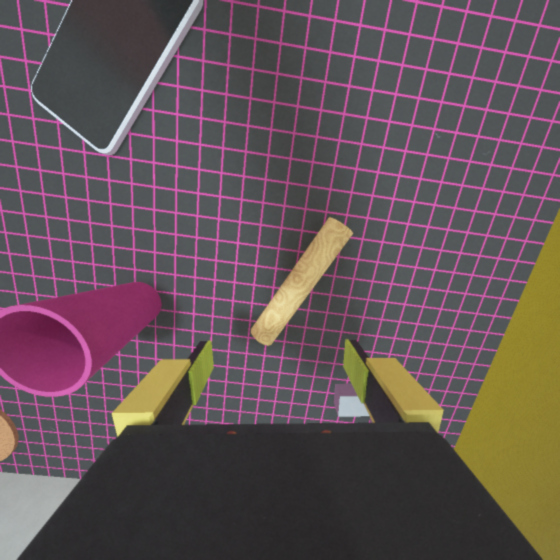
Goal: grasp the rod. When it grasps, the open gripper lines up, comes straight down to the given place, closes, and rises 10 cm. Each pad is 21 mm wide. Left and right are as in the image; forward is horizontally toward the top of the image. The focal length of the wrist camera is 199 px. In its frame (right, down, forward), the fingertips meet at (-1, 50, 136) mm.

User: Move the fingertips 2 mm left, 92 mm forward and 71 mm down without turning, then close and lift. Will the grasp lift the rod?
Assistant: No.

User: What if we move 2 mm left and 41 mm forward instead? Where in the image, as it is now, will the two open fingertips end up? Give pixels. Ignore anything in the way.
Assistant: (205, 296) and (346, 296)

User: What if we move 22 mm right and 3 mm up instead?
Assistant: (243, 356) and (377, 355)
